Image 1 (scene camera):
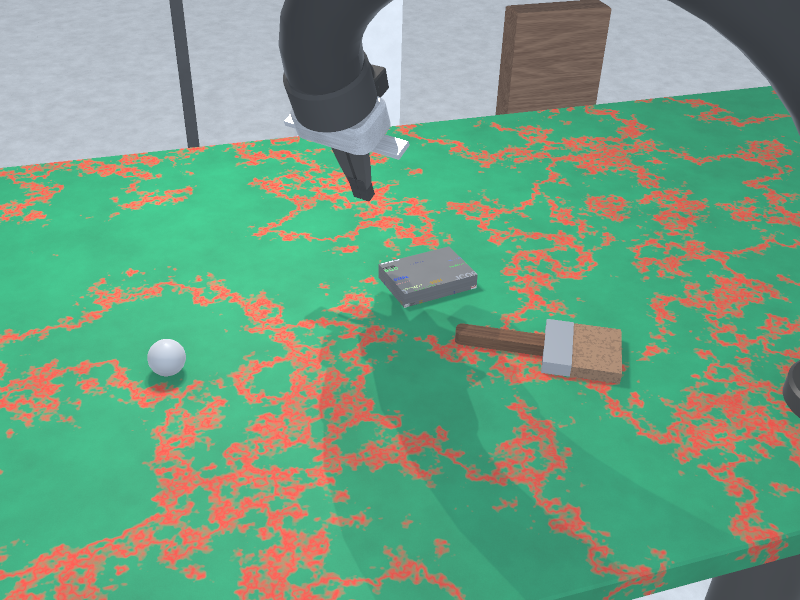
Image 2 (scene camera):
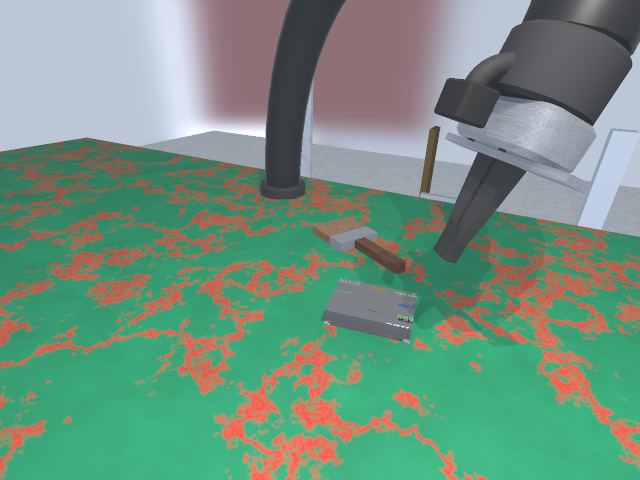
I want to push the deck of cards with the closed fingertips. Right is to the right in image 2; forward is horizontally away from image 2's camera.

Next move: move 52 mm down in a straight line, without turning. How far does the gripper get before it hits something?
All the way
